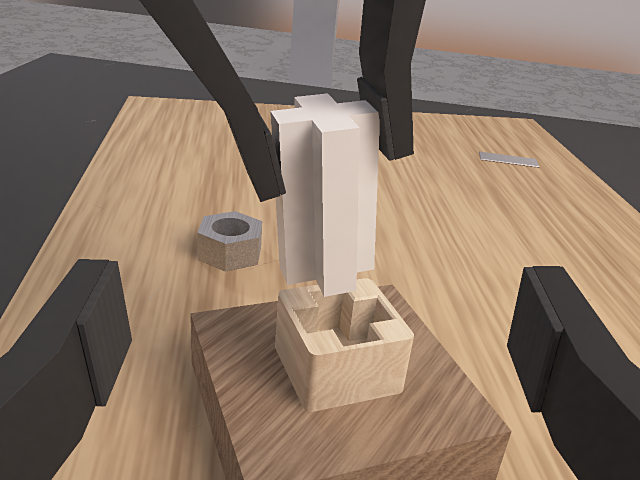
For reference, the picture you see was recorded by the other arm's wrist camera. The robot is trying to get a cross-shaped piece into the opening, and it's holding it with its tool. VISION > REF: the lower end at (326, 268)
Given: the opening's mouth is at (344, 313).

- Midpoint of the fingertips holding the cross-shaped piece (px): (328, 163)
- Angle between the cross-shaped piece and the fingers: 10.3°
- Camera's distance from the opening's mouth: 22.3 cm
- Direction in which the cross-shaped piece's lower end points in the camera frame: [0.01, 0.85, 0.53]
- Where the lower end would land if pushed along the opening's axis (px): (321, 320)
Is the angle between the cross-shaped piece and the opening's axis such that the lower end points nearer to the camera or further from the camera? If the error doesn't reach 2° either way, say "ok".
Further
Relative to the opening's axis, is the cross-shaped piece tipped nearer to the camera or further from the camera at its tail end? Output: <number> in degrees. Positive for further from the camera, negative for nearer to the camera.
-2.8
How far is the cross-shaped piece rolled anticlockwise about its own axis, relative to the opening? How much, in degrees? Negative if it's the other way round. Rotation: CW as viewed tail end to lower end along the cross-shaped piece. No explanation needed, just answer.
-4.2
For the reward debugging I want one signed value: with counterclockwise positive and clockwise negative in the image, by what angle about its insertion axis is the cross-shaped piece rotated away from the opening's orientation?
-4.2°
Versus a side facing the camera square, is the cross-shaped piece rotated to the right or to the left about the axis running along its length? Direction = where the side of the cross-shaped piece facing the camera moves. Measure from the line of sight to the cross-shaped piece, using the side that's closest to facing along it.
Right
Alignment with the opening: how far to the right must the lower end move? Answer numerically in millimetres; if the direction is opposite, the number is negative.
+8
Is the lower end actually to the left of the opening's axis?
Yes
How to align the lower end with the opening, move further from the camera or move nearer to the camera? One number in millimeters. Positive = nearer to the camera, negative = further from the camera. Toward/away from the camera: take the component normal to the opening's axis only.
-6
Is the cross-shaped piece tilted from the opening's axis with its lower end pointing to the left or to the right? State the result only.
Right
